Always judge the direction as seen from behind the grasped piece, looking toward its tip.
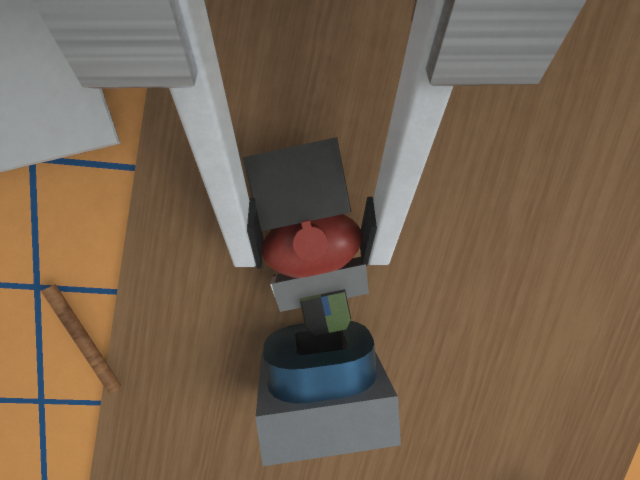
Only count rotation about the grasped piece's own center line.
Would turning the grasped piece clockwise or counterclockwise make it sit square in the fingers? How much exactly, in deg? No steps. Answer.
0°
